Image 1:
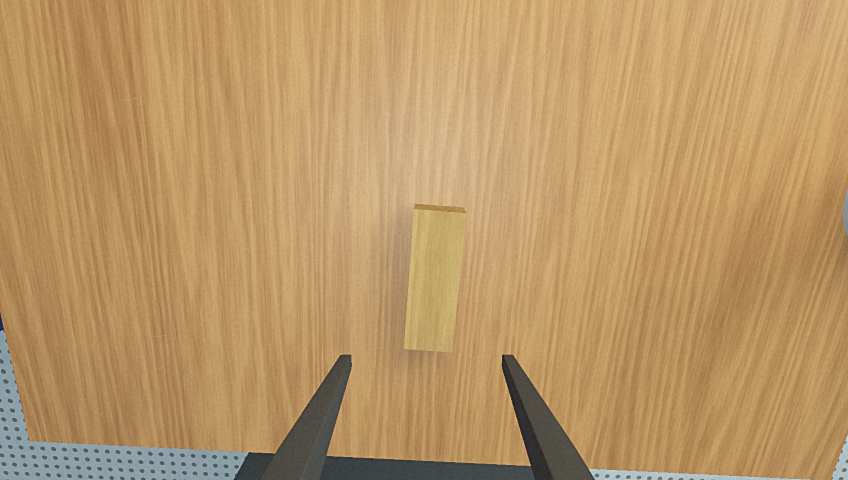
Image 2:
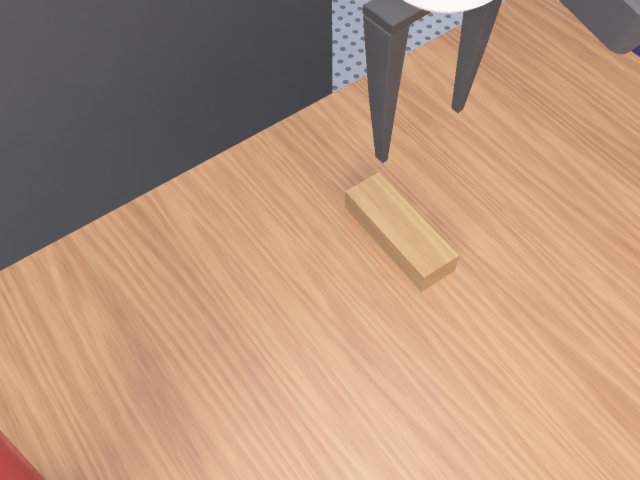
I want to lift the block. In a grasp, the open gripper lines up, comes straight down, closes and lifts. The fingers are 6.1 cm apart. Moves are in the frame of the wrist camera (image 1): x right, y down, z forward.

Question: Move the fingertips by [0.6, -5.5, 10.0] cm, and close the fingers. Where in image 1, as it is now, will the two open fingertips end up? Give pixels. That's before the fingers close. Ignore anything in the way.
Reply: [387, 231] and [481, 230]

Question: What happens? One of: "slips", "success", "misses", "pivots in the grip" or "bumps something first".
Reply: success

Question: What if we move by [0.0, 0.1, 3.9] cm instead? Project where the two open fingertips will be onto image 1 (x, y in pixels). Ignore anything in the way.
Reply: [365, 339] and [486, 339]

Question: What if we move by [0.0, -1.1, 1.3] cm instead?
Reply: [356, 327] and [496, 327]
